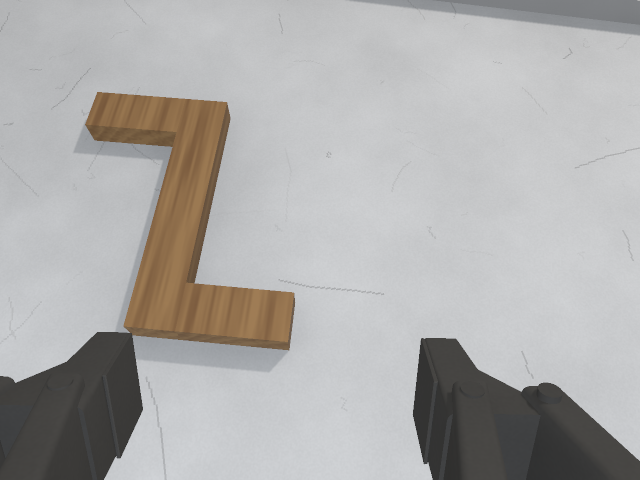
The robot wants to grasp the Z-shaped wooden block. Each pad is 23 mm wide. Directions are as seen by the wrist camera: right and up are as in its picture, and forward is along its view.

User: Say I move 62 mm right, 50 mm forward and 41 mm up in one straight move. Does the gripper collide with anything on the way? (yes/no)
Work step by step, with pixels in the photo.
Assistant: Path of the gripper's tip: (277, 374) to (471, 216)
Height above the table: 50 mm to 25 mm
Nothing is in the way.
Answer: no
